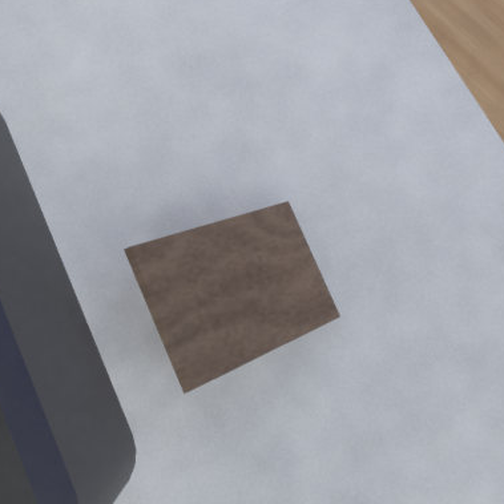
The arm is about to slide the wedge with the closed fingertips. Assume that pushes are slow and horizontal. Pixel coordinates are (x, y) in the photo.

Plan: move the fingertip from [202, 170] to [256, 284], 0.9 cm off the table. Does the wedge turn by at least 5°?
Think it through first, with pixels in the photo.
In the photo, it goes mostly down.
The center of mass is at [219, 297].
The push's line passes right of the center of mass.
Pushing down, right of the center of mass, turns it clockwise.
Answer: Yes.
